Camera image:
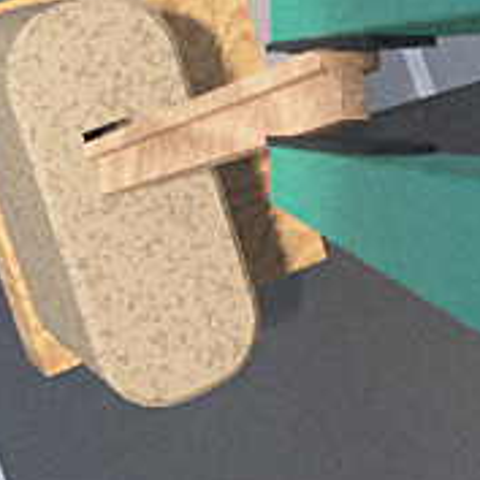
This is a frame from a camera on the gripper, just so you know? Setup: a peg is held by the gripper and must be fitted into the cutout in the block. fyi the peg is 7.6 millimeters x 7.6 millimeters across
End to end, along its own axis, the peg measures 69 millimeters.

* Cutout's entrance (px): [114, 149]
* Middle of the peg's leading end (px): [108, 169]
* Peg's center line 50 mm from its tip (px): [266, 114]
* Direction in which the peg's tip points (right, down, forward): [-0.51, 0.18, 0.84]
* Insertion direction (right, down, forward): [-0.42, -0.03, 0.91]
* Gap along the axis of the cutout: 2 mm
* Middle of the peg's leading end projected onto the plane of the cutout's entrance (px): [104, 168]
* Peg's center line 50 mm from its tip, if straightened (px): [225, 204]
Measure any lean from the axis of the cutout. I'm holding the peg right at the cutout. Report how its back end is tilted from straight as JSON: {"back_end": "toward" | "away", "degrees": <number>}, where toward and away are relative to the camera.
{"back_end": "away", "degrees": 3}
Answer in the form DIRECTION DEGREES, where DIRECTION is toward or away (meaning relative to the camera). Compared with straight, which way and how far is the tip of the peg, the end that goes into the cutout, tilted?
toward 3
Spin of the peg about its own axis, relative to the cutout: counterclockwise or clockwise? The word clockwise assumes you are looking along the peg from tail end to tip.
Clockwise
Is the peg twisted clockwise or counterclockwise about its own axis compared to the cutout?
Clockwise
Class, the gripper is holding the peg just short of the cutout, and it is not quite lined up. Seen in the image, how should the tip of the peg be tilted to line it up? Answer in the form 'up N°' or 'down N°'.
up 13°
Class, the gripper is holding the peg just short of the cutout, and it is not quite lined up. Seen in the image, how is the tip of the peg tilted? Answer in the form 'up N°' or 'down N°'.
down 13°
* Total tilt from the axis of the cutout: 13°
